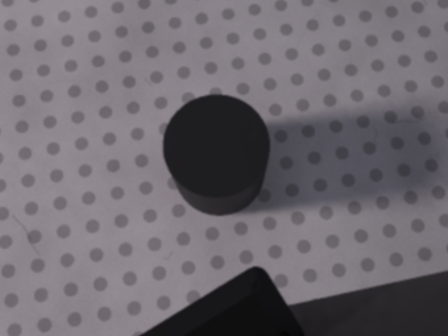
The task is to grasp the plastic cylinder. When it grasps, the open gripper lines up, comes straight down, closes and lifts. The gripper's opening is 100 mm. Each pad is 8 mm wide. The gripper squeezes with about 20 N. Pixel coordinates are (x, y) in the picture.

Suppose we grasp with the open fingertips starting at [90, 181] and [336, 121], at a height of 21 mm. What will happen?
It's held firmly, and lifts cleanly.
